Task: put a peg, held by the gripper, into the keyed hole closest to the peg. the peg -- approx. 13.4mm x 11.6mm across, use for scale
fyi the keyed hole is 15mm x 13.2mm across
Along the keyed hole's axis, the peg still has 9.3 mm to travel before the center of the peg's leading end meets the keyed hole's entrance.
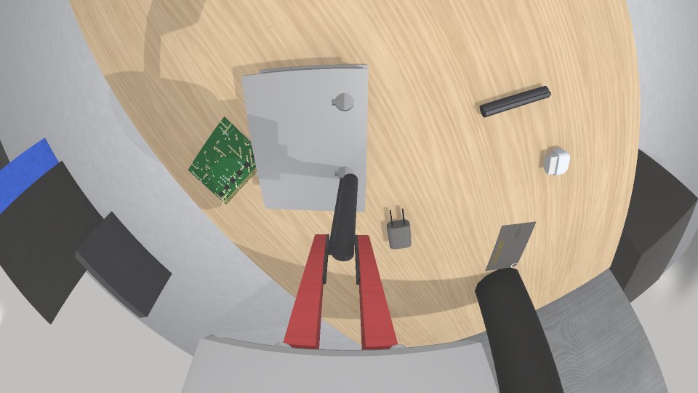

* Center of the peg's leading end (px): (350, 180)
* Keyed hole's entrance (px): (345, 173)
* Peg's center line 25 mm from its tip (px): (348, 199)
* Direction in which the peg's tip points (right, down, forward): [0.05, -0.55, 0.84]
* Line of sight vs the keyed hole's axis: 30°
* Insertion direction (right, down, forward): [0.05, -0.55, 0.84]
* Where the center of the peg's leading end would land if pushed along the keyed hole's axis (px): (351, 174)
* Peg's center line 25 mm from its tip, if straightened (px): (348, 199)
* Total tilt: 0°
